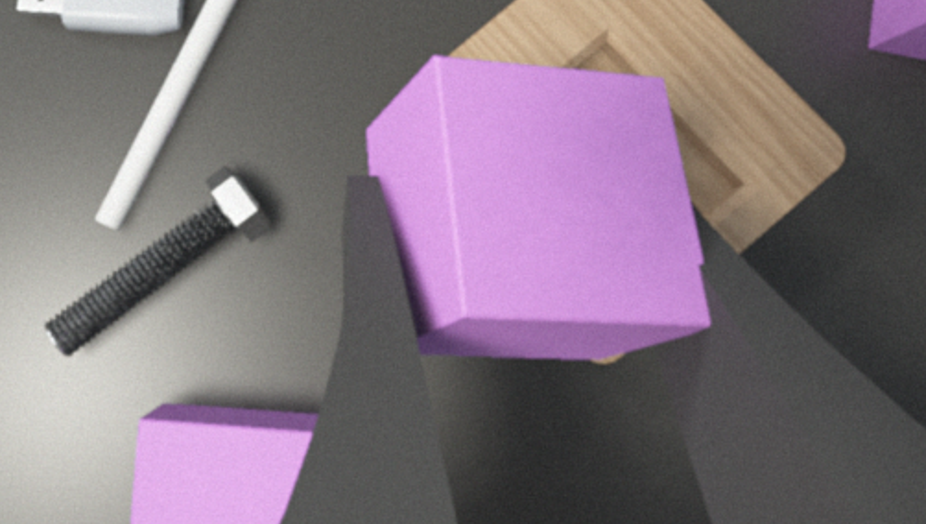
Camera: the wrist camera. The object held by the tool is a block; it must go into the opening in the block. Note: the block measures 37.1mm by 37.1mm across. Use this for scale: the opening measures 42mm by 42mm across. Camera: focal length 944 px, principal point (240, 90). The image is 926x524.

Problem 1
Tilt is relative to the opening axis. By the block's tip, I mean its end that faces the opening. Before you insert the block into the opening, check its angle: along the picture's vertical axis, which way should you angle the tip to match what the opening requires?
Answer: Up

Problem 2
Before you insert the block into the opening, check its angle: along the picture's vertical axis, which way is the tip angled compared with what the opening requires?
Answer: Down

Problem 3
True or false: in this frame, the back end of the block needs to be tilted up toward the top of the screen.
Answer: False

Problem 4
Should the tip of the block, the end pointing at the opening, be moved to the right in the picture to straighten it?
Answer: Yes

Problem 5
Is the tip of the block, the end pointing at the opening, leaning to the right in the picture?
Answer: No

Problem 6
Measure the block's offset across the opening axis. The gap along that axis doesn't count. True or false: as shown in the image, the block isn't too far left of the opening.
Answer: False

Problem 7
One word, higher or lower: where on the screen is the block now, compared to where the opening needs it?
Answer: lower

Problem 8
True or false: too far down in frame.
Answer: True

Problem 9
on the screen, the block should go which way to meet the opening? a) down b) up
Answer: b
